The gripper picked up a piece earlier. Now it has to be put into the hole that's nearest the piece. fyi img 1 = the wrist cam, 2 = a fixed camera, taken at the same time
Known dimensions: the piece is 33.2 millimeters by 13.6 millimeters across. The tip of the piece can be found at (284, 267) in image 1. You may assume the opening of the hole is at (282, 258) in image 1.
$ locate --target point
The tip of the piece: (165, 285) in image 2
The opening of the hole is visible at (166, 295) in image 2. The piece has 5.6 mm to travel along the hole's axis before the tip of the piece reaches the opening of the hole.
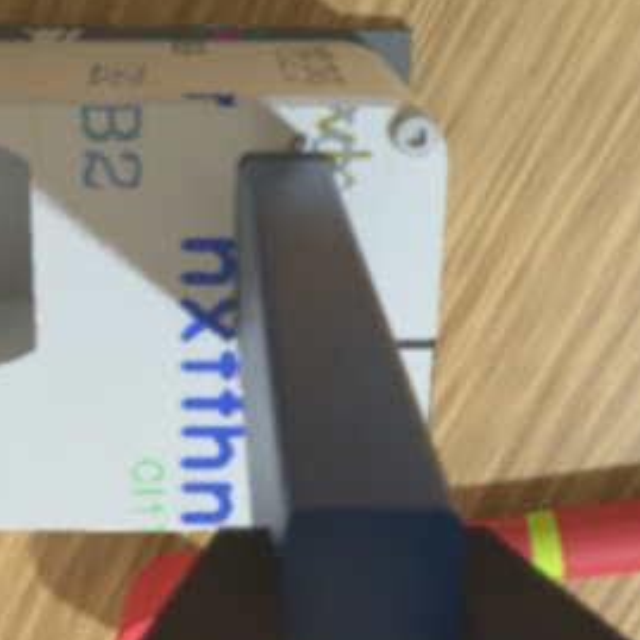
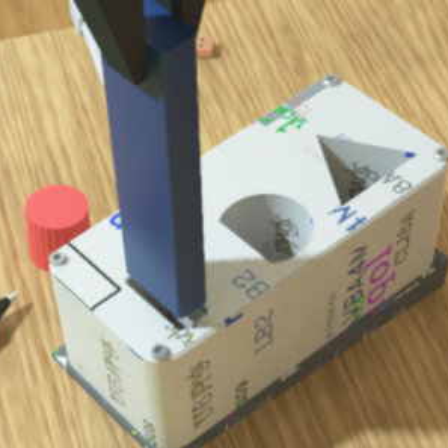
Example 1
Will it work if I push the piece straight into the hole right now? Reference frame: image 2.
Yes. It's lined up and straight, so slide it straight in.
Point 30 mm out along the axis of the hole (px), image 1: (295, 319)
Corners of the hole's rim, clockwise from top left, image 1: (239, 151), (331, 151), (323, 358), (236, 358)
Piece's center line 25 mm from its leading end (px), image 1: (294, 320)
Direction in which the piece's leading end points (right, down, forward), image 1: [0.01, -0.37, 0.93]
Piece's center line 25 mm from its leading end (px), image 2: (162, 238)
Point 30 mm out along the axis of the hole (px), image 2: (161, 239)
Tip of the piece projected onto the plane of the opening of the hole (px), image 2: (166, 295)
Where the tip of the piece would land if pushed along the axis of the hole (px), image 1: (282, 257)
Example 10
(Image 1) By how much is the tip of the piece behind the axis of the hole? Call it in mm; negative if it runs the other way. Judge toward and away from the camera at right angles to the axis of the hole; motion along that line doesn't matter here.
-0.1
